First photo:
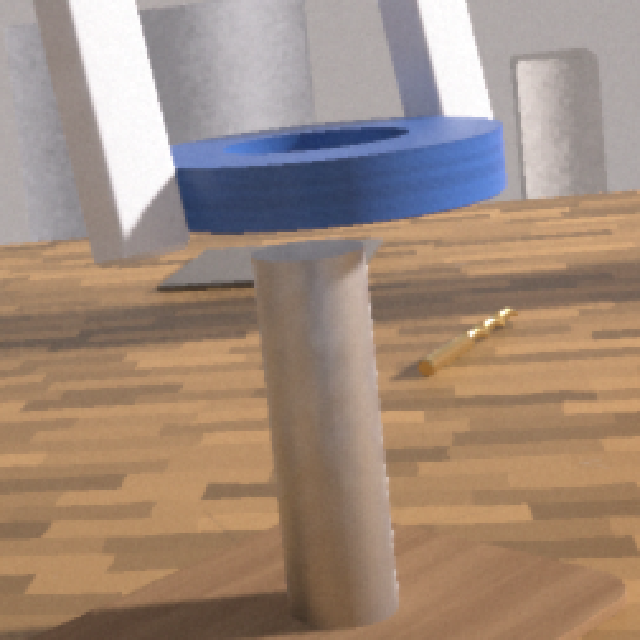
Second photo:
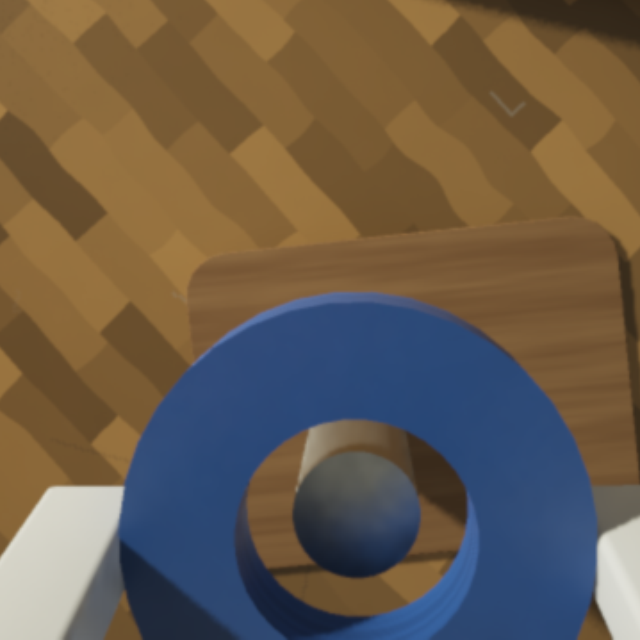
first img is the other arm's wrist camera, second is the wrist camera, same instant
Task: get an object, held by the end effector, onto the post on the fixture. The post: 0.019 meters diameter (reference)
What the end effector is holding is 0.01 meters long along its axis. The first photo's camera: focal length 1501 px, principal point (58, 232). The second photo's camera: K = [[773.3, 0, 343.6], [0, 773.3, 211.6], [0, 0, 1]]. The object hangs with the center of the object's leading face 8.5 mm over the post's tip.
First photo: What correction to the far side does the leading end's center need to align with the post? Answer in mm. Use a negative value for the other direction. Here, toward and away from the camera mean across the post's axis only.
3.5
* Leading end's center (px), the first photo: (321, 201)
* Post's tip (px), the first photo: (307, 249)
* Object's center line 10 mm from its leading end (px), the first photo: (315, 141)
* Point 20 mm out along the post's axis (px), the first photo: (295, 132)
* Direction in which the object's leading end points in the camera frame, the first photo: [0.12, 0.98, 0.14]
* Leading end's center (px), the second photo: (357, 507)
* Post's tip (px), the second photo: (356, 515)
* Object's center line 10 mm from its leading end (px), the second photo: (356, 540)
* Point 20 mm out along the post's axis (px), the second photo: (355, 583)
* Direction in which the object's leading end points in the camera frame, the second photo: [0.03, -0.03, 1.00]
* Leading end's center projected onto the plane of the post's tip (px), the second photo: (357, 483)
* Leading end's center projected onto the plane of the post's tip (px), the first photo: (326, 251)
